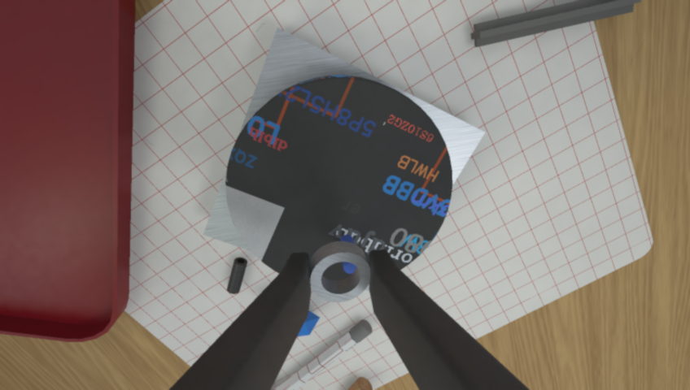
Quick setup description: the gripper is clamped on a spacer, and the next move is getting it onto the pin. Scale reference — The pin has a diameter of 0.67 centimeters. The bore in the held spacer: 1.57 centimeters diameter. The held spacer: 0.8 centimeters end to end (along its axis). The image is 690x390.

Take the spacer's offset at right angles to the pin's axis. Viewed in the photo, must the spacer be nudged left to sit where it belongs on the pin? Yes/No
No

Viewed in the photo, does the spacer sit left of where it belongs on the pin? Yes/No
Yes

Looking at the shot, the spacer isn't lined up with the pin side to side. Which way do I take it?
Right

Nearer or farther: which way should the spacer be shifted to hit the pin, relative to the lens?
Farther

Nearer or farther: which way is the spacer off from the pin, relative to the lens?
Nearer

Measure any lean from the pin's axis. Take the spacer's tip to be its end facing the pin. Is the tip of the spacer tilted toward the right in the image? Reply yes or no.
no

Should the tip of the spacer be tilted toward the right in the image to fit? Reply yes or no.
yes
